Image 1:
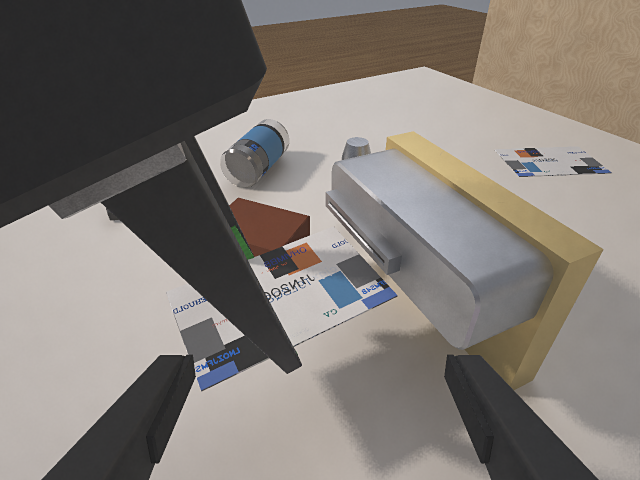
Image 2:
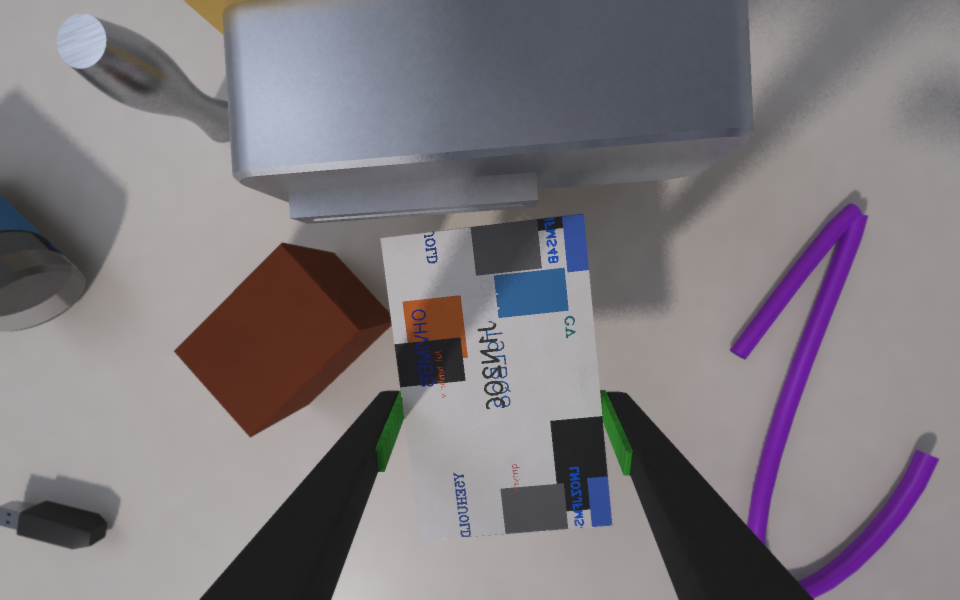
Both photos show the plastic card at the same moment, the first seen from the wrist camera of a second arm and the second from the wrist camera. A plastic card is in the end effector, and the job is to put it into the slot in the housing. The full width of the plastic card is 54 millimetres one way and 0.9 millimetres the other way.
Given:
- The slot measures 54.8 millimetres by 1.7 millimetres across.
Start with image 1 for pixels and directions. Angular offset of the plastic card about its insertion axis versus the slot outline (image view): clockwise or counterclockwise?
clockwise
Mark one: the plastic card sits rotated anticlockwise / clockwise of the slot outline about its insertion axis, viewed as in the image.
clockwise
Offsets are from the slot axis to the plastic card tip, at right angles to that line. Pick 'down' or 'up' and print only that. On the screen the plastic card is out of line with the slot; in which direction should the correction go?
up
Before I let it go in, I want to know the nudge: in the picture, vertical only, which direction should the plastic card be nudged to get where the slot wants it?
Up
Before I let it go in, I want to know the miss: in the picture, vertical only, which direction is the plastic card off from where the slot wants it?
Down
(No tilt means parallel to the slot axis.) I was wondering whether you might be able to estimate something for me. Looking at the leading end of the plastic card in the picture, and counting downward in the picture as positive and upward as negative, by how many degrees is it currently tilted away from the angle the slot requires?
-5°
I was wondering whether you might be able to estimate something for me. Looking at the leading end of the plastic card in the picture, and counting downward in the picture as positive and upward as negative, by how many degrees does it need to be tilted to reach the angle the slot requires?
+5°
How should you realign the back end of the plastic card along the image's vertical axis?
Tilt it up
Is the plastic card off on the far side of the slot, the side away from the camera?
No
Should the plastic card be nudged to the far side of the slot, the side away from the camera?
Yes
